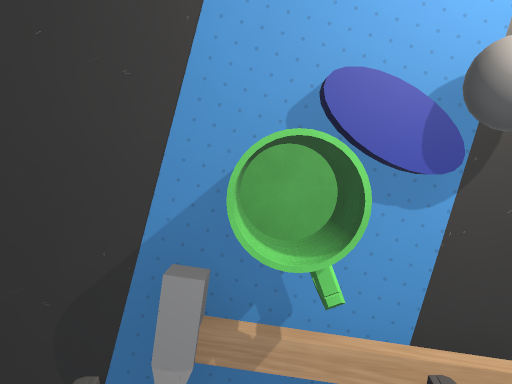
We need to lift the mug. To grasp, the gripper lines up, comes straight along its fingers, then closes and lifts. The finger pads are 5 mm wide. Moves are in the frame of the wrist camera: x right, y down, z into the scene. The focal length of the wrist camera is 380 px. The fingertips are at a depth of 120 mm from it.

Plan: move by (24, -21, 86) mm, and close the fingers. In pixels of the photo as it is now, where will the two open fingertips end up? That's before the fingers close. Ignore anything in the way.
(208, 263) and (398, 261)

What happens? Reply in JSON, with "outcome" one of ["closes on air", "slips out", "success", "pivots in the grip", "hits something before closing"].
{"outcome": "slips out"}
